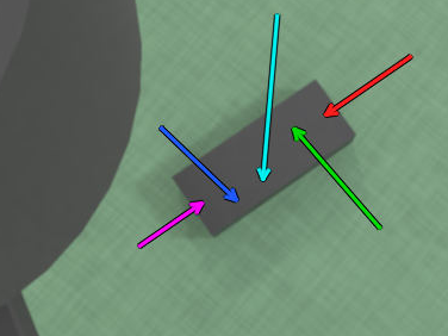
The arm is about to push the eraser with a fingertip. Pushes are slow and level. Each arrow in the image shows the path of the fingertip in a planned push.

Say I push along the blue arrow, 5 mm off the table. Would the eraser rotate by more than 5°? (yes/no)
yes
